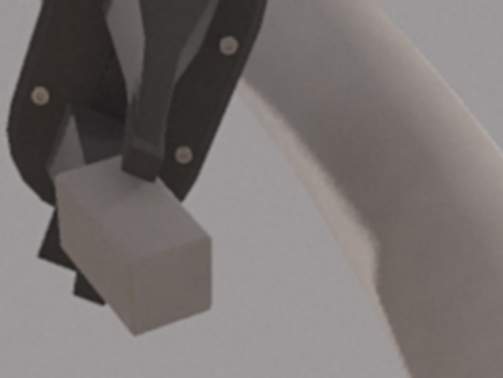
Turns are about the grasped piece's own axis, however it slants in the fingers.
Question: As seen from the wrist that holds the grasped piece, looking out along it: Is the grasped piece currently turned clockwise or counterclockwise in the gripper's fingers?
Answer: clockwise

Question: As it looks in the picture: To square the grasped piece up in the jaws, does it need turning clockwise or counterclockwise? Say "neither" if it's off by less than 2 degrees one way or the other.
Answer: clockwise
